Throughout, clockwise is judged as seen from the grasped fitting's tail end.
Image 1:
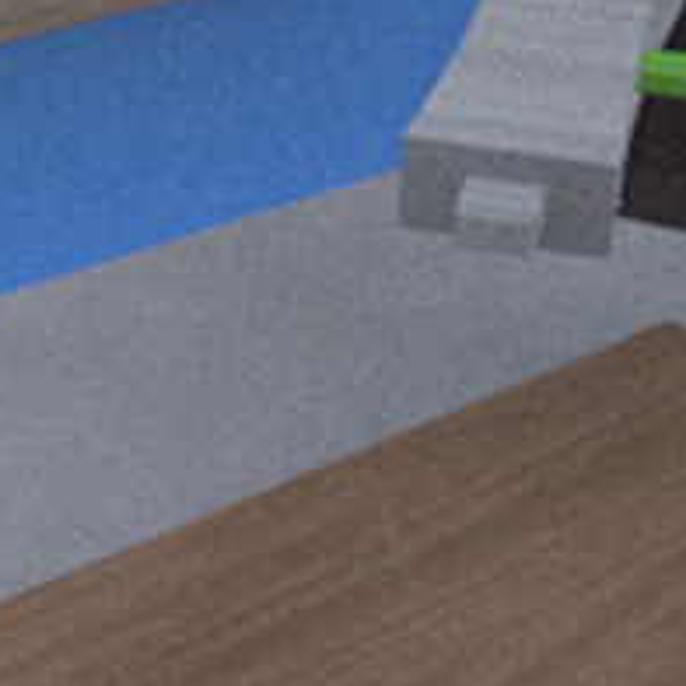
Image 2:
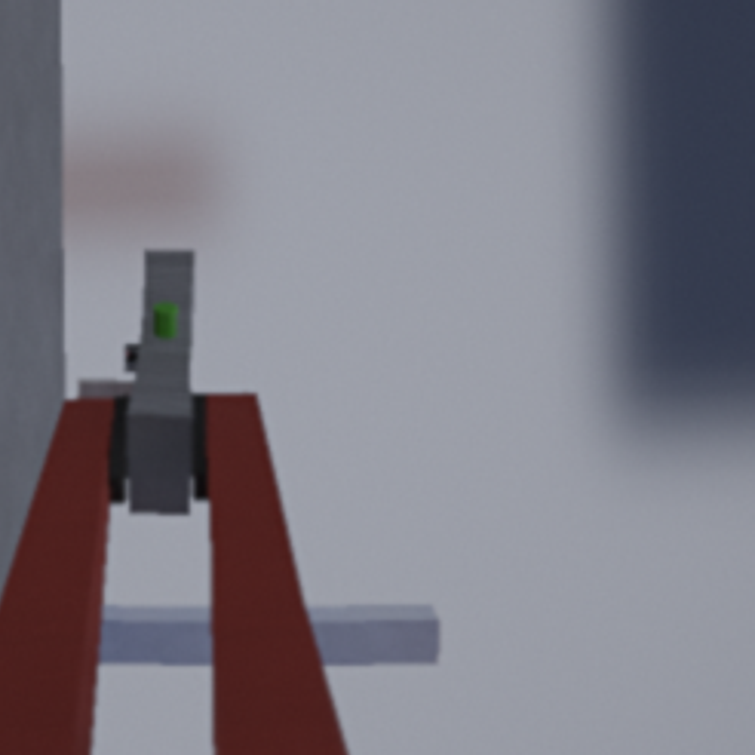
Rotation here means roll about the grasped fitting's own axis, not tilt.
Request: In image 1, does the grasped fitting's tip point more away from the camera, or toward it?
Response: toward

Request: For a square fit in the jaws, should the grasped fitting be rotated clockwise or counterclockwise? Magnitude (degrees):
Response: counterclockwise, 4 degrees

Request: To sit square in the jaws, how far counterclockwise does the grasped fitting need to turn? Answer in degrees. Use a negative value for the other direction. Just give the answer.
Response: +4
